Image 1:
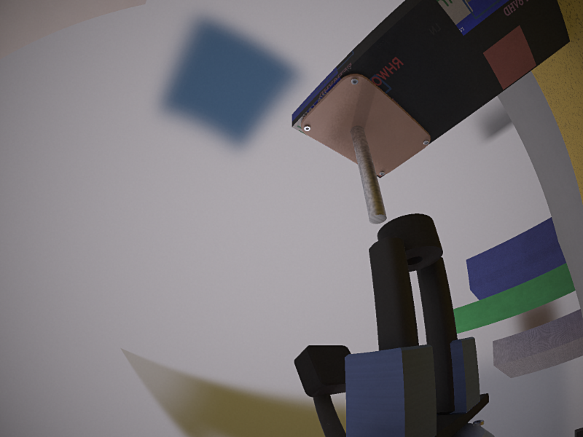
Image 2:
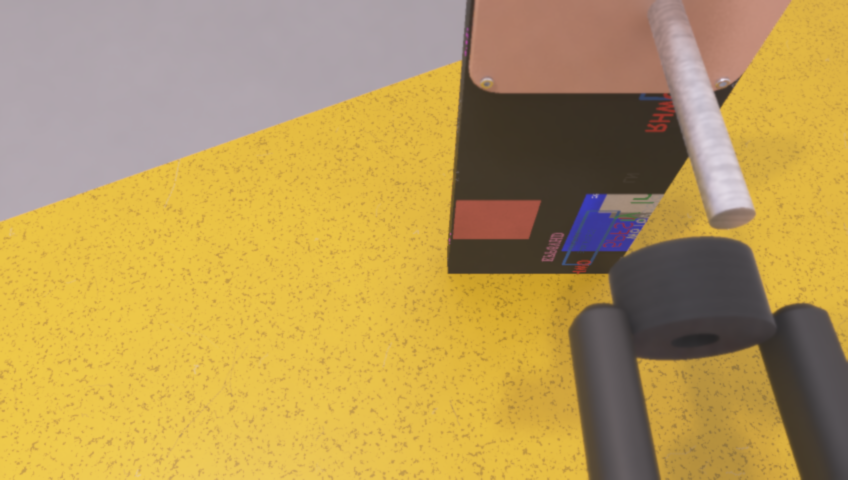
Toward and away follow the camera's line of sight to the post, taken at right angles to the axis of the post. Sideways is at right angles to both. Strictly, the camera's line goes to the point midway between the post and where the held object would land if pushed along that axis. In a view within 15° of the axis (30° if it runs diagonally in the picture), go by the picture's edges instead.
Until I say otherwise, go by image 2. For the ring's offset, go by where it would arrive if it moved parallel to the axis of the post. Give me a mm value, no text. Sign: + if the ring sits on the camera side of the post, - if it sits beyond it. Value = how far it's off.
-2.4
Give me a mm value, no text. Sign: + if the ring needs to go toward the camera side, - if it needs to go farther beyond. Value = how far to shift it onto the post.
2.4
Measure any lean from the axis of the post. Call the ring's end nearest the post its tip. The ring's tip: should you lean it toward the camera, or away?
away
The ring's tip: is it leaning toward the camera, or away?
toward
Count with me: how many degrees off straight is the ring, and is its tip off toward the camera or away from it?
2 degrees, toward the camera.
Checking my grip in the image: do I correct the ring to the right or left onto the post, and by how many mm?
Right, 12.2 mm
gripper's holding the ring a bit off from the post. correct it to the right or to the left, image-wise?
to the right
